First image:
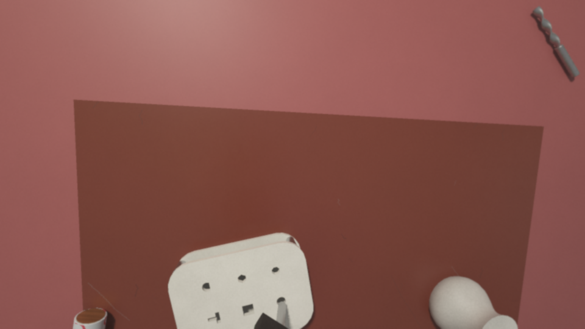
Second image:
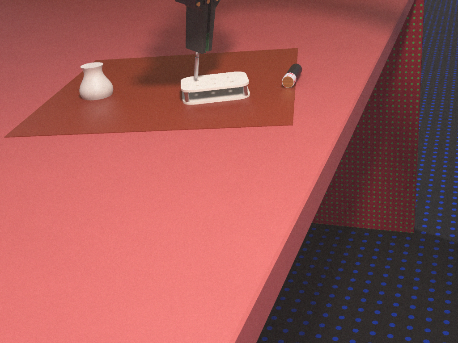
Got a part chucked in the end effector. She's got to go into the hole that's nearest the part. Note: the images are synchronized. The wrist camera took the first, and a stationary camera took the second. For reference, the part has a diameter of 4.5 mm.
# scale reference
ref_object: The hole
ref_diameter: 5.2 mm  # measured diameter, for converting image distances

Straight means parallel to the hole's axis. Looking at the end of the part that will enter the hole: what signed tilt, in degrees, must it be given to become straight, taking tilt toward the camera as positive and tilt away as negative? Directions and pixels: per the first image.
8°
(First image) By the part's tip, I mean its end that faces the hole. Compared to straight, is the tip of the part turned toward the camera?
No
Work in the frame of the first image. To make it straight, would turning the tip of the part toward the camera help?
Yes
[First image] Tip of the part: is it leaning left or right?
Right.
